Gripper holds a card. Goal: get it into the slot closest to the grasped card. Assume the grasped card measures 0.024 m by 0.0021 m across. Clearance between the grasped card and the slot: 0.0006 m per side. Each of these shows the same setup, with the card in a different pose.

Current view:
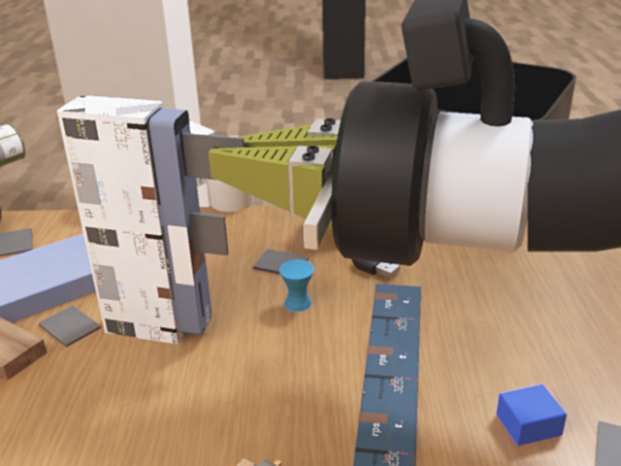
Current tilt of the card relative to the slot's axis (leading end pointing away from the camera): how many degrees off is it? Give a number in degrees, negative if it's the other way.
0
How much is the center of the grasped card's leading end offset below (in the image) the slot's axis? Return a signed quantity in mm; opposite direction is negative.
0
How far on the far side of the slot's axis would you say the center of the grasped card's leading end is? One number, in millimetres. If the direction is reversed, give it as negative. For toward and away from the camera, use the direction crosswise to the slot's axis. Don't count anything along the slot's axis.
0
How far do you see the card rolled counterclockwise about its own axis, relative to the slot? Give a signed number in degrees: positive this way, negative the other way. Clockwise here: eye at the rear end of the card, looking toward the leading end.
0
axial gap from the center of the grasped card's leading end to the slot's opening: 1 mm

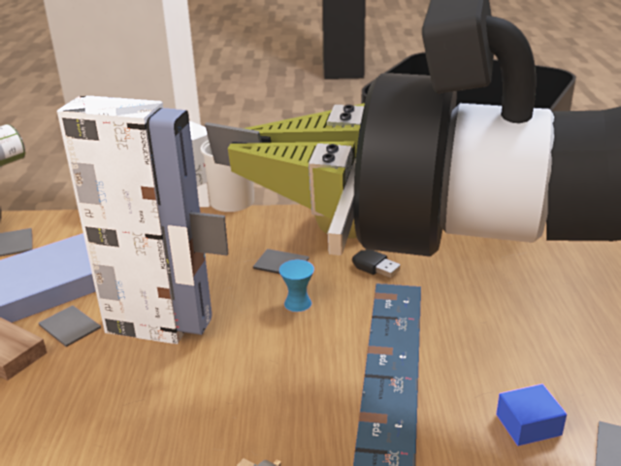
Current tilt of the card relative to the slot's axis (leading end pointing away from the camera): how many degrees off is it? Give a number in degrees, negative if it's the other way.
13
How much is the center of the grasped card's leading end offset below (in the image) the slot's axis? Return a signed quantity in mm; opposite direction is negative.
-7
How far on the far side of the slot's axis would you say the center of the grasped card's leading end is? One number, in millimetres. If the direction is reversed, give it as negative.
10
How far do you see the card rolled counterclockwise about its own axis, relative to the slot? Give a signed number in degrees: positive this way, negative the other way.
11
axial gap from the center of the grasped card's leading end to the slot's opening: 10 mm

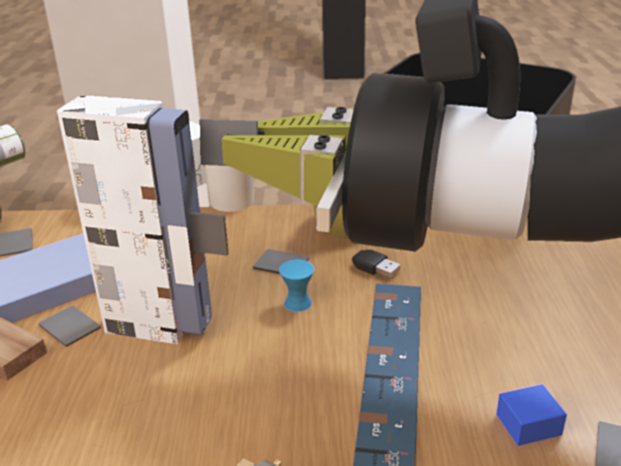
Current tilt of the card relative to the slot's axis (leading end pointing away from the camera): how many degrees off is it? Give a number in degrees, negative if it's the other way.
1
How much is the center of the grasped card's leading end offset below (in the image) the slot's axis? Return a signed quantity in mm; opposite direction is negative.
-7
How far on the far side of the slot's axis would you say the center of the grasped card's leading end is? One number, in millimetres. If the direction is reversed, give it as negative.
15
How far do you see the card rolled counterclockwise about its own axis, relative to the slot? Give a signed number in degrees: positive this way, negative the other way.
-17
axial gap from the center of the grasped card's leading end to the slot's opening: 3 mm

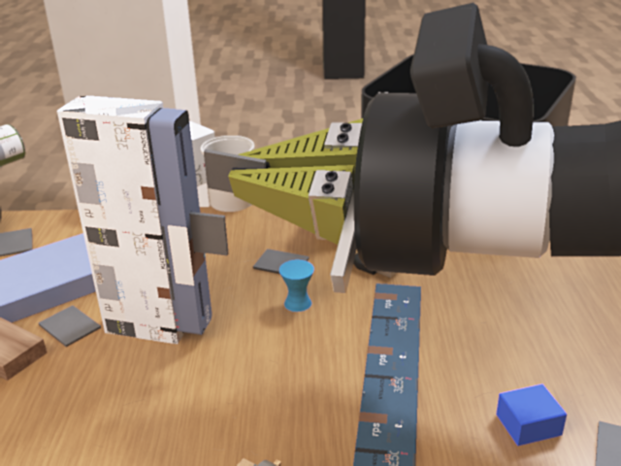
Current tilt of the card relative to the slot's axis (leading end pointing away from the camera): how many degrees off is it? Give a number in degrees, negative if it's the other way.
-3
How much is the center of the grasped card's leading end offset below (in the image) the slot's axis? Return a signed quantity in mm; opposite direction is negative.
6
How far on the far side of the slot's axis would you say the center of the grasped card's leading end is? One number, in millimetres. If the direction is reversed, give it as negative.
3
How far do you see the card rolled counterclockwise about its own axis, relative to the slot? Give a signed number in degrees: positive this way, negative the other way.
12
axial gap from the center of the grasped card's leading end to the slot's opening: 12 mm

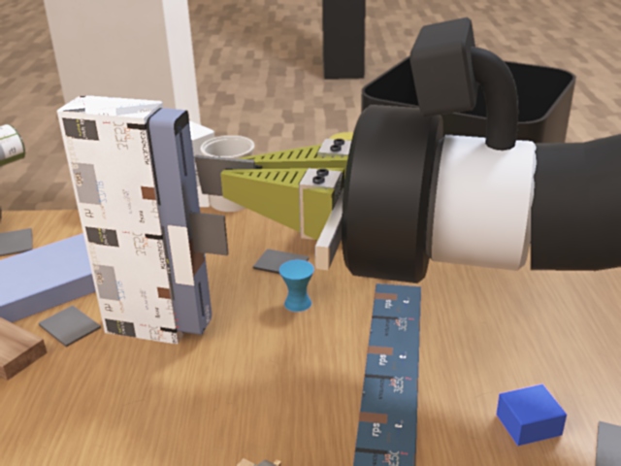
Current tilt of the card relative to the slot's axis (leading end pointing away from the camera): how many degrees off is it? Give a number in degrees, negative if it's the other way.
0
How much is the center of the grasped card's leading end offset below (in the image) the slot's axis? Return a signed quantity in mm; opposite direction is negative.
9
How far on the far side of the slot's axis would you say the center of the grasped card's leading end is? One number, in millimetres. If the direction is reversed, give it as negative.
12
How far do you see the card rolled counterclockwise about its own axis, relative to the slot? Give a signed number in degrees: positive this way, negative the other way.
10
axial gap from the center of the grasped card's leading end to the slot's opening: 4 mm

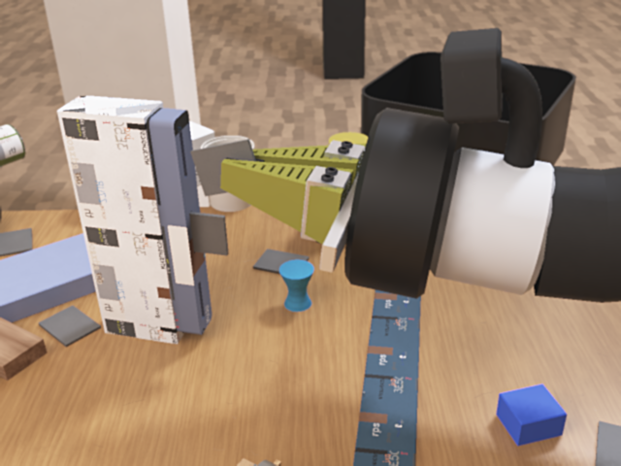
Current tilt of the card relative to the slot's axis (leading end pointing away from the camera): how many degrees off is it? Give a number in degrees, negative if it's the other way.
7
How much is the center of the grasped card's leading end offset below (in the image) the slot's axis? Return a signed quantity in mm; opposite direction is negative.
9
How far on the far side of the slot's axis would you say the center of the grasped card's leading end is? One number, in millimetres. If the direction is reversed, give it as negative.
-5
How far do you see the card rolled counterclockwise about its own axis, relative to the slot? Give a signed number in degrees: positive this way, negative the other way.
-8
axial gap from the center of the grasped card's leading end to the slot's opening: 11 mm

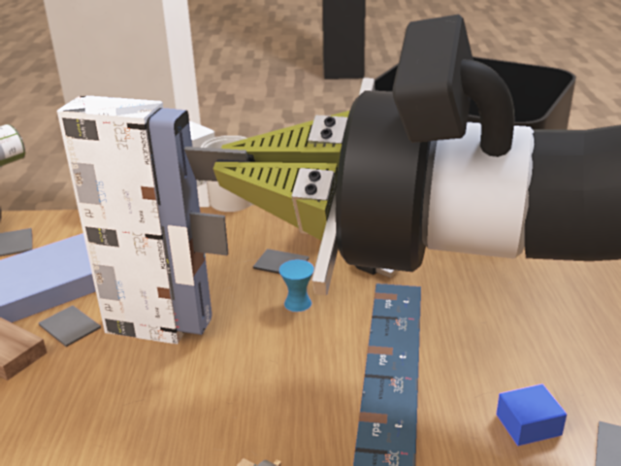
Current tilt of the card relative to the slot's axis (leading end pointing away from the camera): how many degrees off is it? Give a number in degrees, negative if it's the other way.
-2
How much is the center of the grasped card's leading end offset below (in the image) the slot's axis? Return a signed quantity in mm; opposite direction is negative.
4
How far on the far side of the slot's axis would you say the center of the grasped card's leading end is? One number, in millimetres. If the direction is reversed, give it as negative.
5
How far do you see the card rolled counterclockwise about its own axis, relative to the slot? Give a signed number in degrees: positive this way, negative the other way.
24
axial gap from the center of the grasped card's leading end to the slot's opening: 2 mm

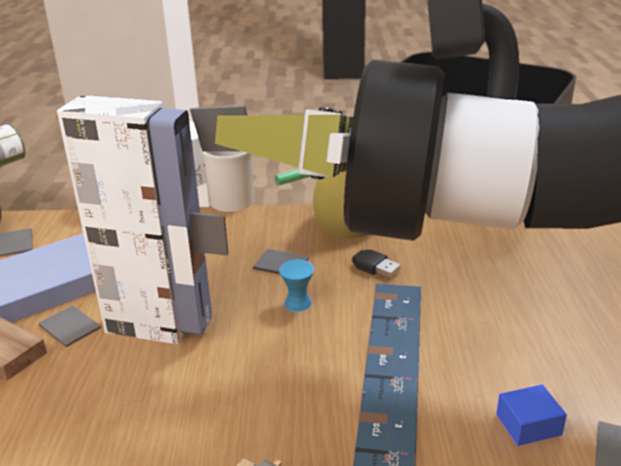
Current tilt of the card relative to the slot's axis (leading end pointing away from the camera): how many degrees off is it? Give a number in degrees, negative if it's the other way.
12
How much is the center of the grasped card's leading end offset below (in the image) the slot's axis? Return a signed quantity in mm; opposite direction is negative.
-13
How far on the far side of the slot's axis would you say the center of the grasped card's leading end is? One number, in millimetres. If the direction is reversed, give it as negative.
9
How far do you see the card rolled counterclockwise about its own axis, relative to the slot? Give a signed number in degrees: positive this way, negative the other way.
3
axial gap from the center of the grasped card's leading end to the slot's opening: 2 mm
